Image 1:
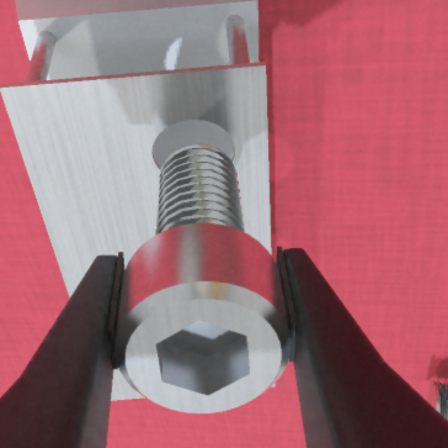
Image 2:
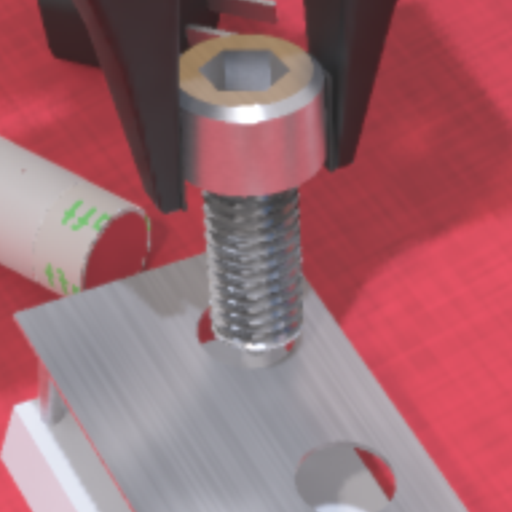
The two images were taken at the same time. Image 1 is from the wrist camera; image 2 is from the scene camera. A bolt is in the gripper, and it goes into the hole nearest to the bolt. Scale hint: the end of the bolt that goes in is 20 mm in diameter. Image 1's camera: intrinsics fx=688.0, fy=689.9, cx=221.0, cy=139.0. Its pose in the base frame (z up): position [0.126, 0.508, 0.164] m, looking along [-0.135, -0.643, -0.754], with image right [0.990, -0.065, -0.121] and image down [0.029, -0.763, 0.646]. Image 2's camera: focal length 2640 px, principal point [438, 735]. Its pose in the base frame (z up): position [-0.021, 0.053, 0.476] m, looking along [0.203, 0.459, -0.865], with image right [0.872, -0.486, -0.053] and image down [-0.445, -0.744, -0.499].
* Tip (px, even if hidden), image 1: [198, 176]
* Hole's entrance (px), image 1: [193, 152]
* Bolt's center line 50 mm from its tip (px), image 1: [202, 316]
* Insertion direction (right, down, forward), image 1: [-0.05, -0.64, 0.77]
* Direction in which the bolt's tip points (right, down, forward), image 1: [-0.05, -0.47, 0.88]
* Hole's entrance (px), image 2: [246, 331]
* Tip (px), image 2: [257, 325]
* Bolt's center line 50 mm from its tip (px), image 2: [246, 117]
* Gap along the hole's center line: 5.1 mm
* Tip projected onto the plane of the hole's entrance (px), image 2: [256, 342]
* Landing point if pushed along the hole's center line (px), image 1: [197, 162]

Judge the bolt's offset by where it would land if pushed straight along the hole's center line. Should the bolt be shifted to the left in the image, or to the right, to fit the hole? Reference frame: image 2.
It should be shifted to the left.

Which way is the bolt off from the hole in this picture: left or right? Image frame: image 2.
right

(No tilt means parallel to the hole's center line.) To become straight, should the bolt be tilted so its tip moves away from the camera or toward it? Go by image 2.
It should be tilted so its tip moves away from the camera.

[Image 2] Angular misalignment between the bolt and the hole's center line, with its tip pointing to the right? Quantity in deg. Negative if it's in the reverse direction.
5

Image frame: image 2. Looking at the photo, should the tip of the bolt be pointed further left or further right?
It should be pointed further left.

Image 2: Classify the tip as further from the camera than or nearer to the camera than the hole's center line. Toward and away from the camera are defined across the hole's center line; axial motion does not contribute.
Nearer

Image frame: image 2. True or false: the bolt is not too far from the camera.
True

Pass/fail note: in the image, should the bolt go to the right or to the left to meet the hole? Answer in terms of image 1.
To the left
